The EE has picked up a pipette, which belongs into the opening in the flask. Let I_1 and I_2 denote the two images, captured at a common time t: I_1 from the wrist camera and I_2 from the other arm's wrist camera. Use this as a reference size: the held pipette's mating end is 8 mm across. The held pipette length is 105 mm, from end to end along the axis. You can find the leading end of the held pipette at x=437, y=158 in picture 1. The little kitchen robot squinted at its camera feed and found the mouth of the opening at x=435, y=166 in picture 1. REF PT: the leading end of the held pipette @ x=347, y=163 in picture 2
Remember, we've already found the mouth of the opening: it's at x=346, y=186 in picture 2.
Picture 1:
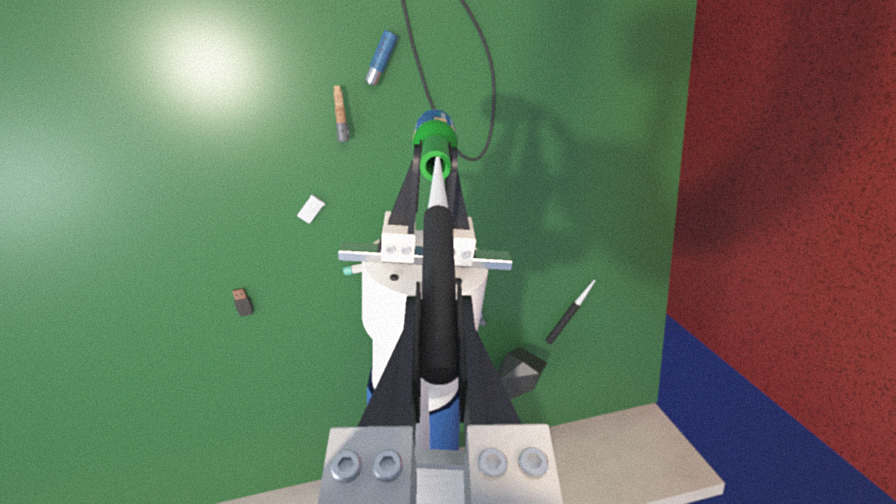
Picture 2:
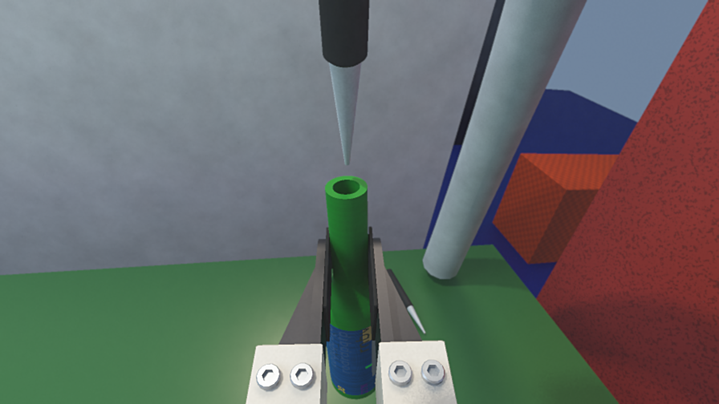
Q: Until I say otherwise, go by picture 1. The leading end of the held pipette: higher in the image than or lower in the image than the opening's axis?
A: Higher
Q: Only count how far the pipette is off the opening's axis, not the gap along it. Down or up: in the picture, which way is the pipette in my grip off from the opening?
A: up
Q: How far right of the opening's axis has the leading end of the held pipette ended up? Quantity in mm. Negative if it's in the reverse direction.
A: 1
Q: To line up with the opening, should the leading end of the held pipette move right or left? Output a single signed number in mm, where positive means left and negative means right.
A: 1
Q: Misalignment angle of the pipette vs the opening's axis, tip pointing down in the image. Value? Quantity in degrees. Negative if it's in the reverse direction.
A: -20
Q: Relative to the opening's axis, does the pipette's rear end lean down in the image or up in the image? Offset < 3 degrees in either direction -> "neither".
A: Down
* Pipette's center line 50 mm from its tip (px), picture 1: x=438, y=236
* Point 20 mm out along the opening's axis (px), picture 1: x=435, y=177
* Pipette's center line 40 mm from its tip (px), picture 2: x=345, y=50
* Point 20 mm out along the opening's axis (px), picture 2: x=343, y=128
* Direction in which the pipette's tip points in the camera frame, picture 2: [-0.01, 0.57, 0.82]
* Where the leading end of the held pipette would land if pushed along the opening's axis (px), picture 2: x=348, y=178
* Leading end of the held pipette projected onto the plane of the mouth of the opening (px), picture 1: x=437, y=155
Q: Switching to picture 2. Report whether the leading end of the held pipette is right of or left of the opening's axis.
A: Right
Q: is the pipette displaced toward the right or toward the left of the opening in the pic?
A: toward the right
